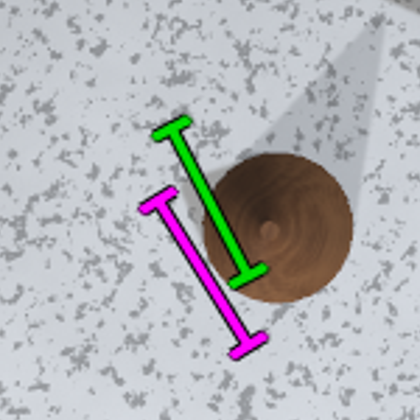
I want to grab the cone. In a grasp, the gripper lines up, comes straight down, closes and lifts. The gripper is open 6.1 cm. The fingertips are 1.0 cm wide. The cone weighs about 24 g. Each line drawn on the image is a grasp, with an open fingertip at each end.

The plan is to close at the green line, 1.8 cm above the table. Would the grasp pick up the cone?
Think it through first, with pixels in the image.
Open fingertips: [171, 128] and [248, 276]
Way in: a finger hits the cone at [259, 270].
Answer: No.
